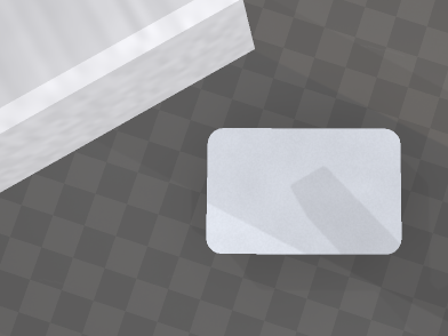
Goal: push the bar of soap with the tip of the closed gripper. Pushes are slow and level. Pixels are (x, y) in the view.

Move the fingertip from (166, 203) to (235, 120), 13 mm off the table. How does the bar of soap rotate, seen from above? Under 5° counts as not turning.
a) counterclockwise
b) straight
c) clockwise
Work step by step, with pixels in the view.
In the view, it goes mostly up.
The center of mass is at (303, 191).
The push's line passes left of the center of mass.
Pushing up, left of the center of mass, turns it clockwise.
Answer: c
